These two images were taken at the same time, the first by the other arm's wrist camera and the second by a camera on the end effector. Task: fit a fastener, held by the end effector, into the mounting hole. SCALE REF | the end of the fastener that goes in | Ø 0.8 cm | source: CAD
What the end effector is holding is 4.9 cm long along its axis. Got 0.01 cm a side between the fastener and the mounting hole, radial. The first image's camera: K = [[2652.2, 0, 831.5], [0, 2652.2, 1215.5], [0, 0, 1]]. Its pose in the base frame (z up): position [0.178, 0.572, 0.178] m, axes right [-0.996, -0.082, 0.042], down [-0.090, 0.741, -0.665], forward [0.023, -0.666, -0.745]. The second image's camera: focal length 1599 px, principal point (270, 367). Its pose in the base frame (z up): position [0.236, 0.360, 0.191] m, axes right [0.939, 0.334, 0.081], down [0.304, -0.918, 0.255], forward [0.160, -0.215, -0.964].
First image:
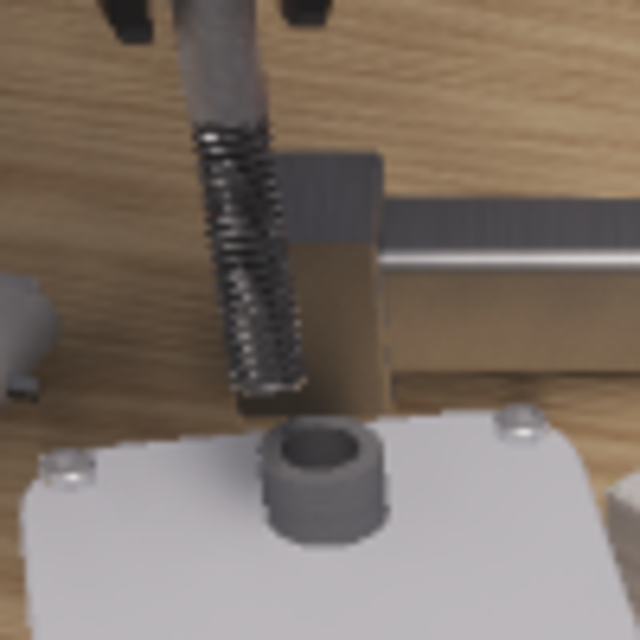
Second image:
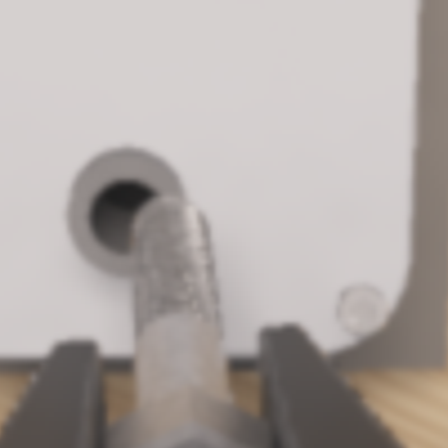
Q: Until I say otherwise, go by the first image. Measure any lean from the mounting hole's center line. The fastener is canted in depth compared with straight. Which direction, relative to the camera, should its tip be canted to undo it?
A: Away from the camera

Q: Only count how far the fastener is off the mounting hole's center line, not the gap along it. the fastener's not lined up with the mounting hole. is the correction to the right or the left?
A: to the right

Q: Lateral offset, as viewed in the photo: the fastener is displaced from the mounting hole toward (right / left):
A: Left
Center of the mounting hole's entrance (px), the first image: (320, 448)
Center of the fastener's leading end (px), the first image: (268, 383)
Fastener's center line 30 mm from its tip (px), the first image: (222, 67)
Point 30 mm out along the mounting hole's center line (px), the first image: (288, 172)
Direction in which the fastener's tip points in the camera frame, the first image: [0.03, 0.83, 0.56]
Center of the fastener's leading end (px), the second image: (170, 231)
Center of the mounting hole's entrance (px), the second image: (127, 217)
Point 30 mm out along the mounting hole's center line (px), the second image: (125, 273)
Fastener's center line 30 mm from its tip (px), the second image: (181, 378)
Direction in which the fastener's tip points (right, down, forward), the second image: [-0.08, -0.49, 0.87]
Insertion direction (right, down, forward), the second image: [-0.08, -0.25, 0.96]
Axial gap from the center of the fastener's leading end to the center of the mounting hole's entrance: 7.9 mm
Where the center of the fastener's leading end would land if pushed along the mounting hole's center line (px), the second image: (169, 218)
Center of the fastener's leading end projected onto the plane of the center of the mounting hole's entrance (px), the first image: (277, 452)

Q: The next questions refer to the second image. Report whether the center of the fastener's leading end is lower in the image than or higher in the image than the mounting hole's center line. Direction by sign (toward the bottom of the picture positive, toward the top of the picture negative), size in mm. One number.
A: +0.1
